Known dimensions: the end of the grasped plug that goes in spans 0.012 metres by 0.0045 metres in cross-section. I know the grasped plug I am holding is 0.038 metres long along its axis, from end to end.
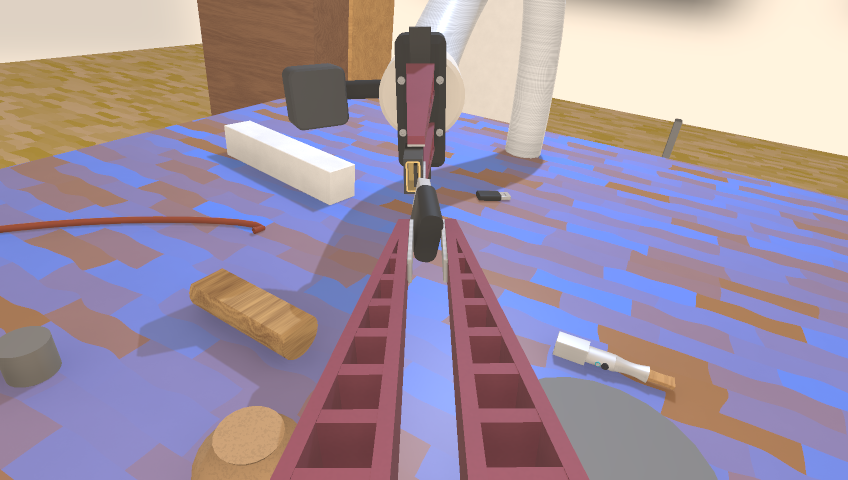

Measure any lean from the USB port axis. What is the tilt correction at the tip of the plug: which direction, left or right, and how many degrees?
Right, 4.7°
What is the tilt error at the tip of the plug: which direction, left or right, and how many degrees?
Left, 4.7°
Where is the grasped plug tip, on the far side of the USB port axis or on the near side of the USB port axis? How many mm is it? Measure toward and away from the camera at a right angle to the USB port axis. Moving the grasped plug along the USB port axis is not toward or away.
1.7 mm to the near side
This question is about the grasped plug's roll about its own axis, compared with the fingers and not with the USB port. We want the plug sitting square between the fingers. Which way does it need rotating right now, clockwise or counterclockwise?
It needs rotating counterclockwise, by 11.9°.
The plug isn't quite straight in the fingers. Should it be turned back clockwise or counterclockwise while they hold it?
It should be turned back counterclockwise, 11.9 degrees.
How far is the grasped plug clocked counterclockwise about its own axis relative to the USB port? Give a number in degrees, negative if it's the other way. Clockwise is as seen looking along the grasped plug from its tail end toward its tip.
-11.9
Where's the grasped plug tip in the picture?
[420, 192]
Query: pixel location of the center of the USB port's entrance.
[413, 176]
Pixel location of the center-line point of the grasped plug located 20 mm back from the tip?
[424, 215]
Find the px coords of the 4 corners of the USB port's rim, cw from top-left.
[407, 162], [418, 162], [419, 190], [407, 190]
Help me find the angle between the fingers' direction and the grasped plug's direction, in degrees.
4.2
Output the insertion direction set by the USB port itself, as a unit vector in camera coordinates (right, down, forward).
[0.01, -0.47, 0.88]
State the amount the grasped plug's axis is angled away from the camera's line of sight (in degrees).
23.0
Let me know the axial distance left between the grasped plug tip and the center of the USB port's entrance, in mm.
20.6
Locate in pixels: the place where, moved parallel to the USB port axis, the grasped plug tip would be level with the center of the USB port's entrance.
[421, 173]
